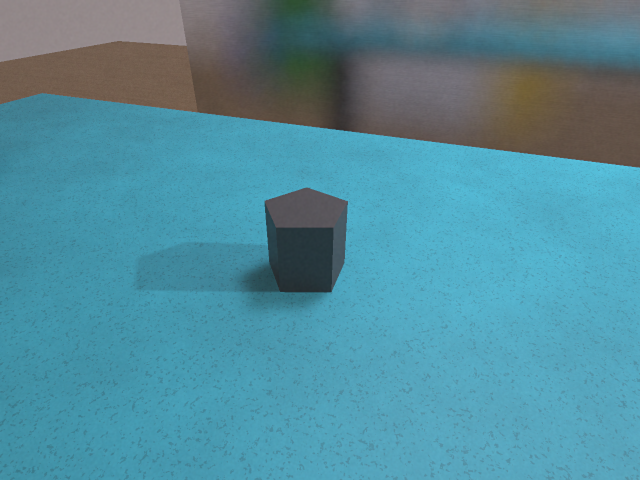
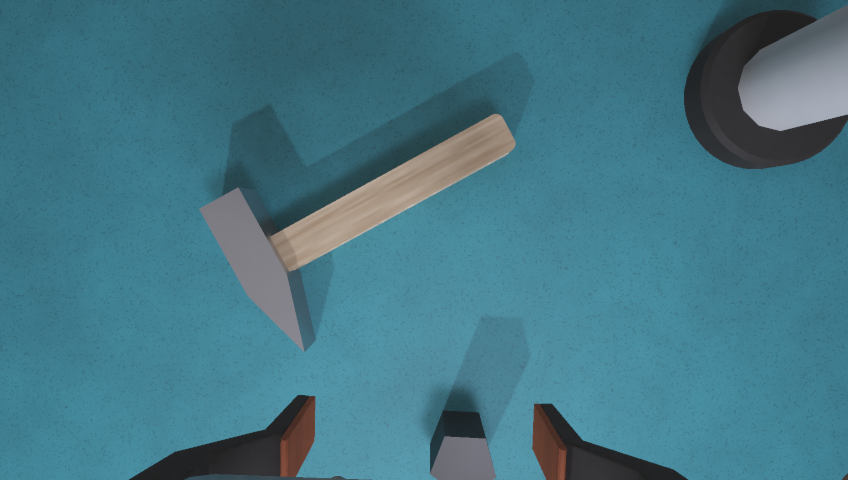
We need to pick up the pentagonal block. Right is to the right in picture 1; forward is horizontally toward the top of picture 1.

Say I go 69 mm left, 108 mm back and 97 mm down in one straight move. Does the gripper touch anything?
No.
